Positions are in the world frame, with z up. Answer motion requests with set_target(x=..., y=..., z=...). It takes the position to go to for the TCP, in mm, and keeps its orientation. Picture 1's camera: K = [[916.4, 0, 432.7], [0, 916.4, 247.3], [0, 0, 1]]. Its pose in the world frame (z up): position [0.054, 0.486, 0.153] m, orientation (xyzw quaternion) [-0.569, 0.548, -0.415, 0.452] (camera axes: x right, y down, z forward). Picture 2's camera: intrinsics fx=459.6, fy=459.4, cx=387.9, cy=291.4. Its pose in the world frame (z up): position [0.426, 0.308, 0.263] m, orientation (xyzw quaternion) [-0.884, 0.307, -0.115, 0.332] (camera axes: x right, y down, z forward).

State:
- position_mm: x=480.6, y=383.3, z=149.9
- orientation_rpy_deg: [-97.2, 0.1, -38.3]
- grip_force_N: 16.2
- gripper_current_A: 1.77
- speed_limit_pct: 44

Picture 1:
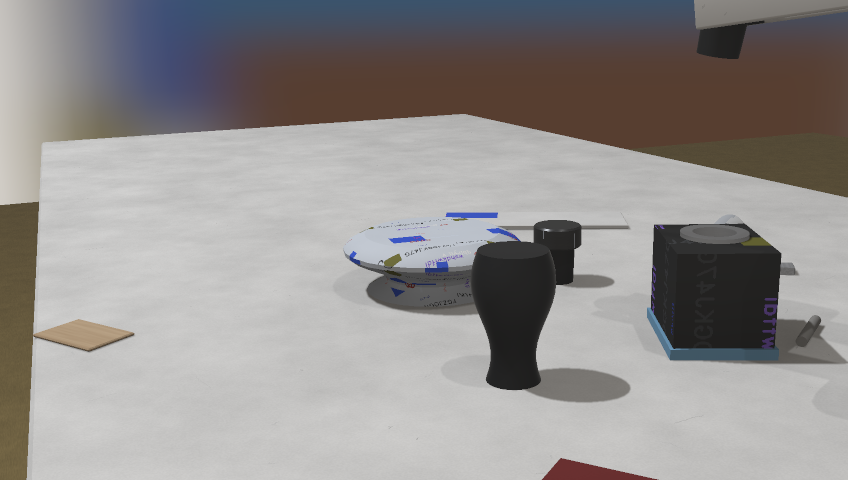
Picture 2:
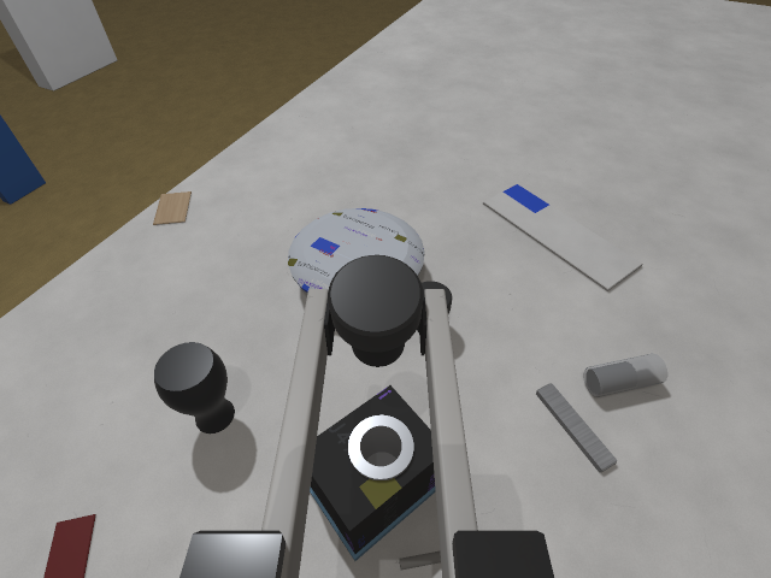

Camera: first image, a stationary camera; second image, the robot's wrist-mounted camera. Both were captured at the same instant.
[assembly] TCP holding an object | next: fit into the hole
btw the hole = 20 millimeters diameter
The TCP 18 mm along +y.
set_target(x=480.6, y=401.3, z=149.9)
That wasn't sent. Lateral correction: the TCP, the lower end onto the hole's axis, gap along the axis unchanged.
set_target(x=478.6, y=380.9, z=149.9)
